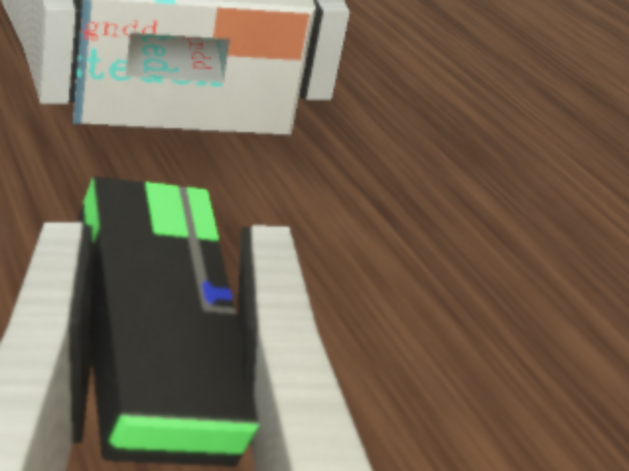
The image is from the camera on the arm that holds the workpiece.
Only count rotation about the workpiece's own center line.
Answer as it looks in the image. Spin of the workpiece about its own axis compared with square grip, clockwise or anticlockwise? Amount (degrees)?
Clockwise, 17 deg
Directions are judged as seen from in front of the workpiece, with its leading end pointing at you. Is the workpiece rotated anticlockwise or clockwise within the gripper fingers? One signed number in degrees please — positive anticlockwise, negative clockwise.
17
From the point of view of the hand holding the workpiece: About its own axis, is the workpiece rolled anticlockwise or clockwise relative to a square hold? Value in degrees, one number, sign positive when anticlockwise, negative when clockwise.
-17
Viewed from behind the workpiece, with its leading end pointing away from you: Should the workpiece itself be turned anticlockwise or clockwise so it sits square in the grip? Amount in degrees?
Anticlockwise, 17 deg
